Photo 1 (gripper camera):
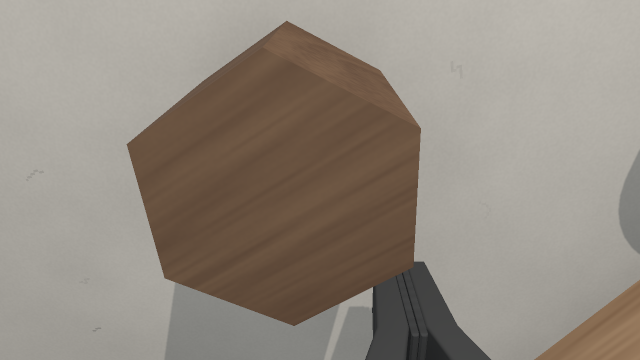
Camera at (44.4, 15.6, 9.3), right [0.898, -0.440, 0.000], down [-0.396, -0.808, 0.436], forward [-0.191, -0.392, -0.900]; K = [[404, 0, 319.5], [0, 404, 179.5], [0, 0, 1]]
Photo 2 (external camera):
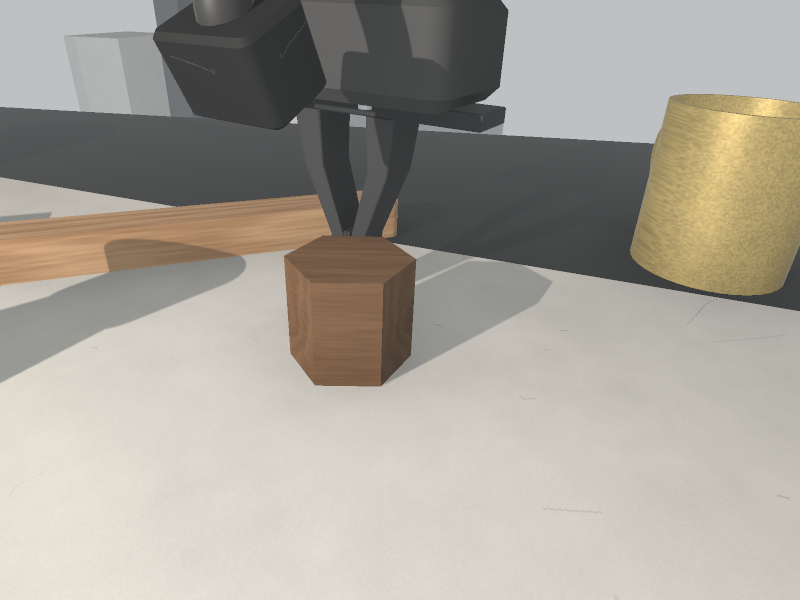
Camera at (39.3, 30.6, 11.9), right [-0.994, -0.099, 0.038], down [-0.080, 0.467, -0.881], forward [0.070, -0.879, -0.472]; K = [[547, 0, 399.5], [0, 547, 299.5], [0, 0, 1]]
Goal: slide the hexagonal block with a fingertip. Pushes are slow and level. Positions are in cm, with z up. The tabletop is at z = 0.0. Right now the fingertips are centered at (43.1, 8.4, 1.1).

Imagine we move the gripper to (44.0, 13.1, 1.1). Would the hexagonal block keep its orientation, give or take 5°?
No

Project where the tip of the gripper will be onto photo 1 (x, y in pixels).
(357, 112)

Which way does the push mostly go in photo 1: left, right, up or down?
up

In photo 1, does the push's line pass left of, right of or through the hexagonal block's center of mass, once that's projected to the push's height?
Right of it
